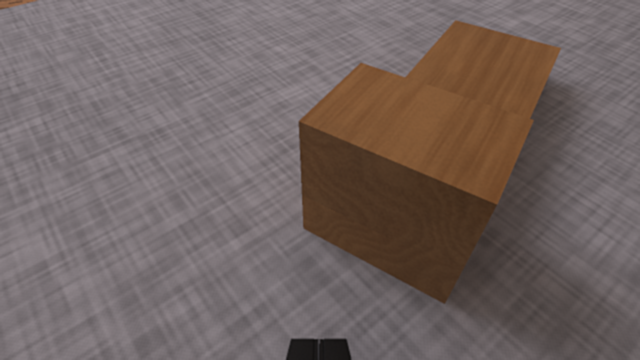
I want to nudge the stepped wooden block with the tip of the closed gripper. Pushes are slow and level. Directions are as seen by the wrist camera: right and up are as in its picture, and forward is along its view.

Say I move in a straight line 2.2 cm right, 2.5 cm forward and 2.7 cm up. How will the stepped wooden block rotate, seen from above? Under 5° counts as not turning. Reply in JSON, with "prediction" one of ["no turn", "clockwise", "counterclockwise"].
{"prediction": "no turn"}
